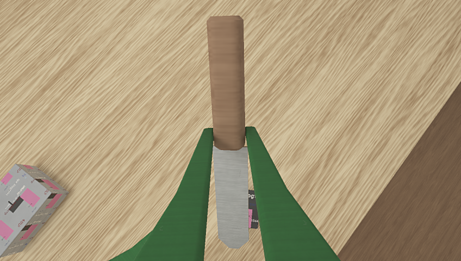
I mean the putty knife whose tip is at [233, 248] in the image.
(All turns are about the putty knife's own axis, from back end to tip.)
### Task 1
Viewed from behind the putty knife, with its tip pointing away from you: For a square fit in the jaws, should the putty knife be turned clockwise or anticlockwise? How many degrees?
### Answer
anticlockwise, 10°
